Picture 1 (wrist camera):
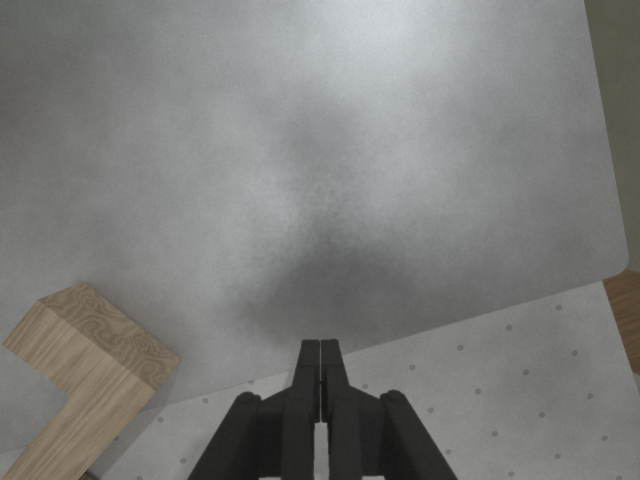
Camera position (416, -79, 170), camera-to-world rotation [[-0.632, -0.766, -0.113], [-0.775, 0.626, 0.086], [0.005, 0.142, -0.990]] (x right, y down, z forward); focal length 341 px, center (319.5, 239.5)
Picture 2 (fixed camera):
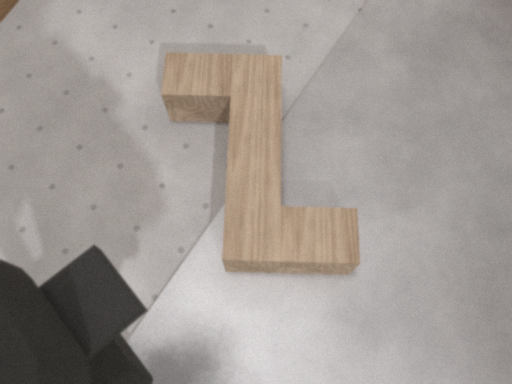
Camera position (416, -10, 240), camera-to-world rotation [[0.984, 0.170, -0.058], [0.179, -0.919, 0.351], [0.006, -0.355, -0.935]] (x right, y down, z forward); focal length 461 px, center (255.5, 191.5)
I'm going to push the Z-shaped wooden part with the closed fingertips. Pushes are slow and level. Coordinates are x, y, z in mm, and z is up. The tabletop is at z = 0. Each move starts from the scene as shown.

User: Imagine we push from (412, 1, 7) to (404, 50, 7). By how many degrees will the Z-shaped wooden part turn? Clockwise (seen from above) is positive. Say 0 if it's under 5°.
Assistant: 0

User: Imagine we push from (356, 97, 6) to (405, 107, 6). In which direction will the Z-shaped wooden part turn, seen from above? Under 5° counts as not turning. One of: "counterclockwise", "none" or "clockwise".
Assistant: clockwise

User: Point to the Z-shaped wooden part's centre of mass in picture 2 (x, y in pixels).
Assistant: (254, 160)

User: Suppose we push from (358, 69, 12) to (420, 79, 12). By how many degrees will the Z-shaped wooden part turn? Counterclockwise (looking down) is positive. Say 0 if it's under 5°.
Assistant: 33

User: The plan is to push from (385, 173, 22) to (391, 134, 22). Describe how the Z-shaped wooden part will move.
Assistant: It slides along with almost no turn.

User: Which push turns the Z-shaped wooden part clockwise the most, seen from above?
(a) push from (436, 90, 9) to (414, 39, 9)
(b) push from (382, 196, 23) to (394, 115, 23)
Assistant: (a)

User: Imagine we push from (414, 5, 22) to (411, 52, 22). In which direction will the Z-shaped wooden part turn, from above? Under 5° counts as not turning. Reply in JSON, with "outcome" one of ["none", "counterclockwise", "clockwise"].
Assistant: {"outcome": "none"}

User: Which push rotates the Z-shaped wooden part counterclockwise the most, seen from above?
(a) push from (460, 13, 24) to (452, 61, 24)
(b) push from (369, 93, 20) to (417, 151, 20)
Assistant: (a)
